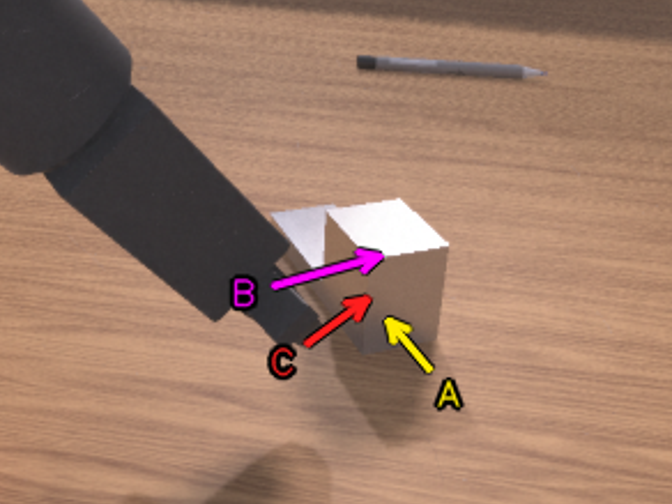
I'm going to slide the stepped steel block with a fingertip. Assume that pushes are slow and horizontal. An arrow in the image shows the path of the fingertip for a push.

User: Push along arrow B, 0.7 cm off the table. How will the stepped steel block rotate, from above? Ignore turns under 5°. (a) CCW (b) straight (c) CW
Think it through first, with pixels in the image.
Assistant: The push goes from (274, 285) to (379, 256).
In the image, it goes mostly right.
The center of mass is at (365, 267). Projected to the push's height, it's at (364, 286).
The push's line passes above the center of mass.
Pushing right, above the center of mass, turns it clockwise.
Answer: c
